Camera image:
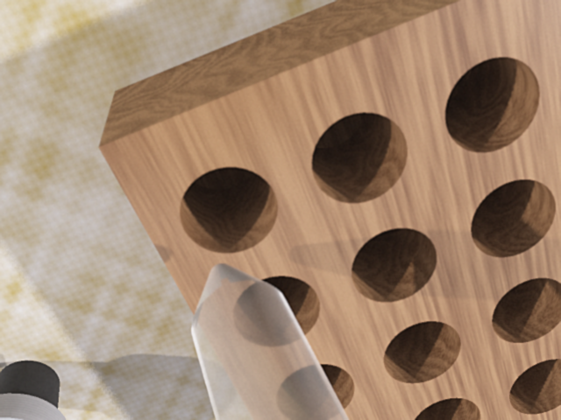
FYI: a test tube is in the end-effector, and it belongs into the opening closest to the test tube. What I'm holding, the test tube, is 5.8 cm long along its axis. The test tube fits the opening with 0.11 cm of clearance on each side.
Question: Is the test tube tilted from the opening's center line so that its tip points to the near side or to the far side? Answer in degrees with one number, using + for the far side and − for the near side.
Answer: -2
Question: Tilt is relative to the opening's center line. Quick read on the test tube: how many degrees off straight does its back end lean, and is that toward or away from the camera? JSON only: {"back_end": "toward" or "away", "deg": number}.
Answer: {"back_end": "away", "deg": 2}
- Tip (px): [221, 272]
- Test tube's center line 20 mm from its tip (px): [253, 352]
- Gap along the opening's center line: 8 mm
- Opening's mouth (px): [229, 211]
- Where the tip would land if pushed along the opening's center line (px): [218, 248]
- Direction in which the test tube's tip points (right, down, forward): [-0.30, -0.46, 0.83]
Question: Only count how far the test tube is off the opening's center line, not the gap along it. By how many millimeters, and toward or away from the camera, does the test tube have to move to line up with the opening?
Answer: 7 mm toward the camera.
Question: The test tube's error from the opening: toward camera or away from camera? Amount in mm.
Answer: Away from camera, 7 mm.
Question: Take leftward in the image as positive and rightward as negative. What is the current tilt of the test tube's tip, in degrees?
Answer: 9°
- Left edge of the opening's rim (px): [180, 218]
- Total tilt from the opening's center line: 9°
